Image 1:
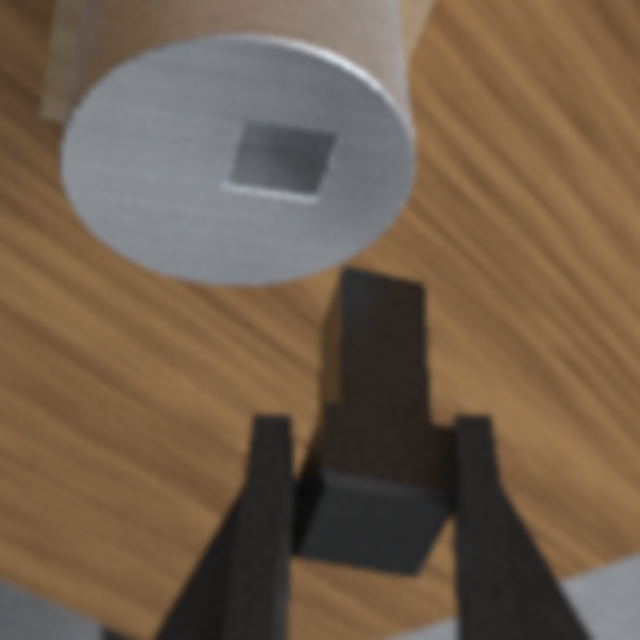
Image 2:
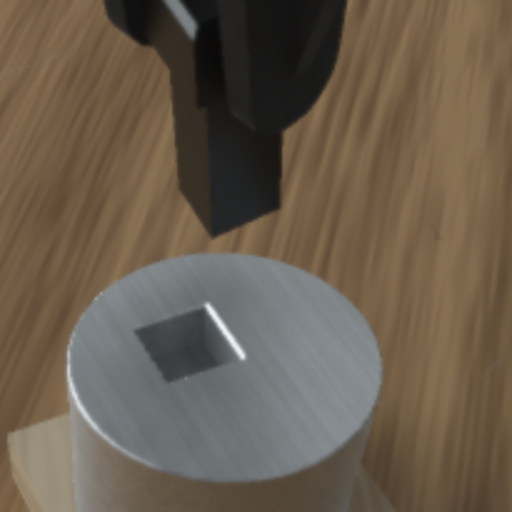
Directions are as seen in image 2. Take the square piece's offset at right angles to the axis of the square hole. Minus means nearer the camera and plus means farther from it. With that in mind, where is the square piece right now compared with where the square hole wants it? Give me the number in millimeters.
+21.3 mm
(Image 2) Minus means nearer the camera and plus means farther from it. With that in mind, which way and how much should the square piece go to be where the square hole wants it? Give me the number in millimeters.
-21.3 mm
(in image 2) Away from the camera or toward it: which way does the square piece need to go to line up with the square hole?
toward
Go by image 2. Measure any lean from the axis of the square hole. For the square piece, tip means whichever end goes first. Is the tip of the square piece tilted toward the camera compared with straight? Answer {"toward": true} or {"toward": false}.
{"toward": false}
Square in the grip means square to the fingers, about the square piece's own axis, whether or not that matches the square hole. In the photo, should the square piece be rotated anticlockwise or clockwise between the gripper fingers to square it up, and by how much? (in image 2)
It should be rotated 16° anticlockwise between the fingers.
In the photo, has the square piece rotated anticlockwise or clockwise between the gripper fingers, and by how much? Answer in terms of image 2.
It has rotated 16° clockwise between the fingers.
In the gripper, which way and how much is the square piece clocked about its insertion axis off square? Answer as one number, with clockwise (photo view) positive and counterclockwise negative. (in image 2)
16°
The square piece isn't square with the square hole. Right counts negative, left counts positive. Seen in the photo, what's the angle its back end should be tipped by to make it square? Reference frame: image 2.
-5°
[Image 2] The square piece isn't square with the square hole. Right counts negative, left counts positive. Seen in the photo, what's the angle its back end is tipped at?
5°
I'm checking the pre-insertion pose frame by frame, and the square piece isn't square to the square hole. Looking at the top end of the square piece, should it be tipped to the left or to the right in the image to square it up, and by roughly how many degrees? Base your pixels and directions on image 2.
To the right, about 5°
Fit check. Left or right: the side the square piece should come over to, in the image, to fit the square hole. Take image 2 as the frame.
Left
